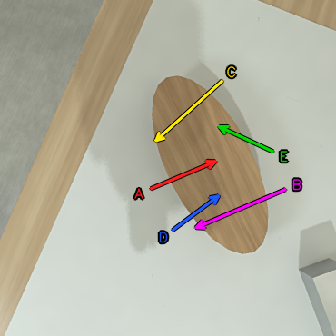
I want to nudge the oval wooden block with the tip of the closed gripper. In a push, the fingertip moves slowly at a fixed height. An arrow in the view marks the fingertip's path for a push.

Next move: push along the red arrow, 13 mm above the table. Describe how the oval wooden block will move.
It slides along with almost no turn.
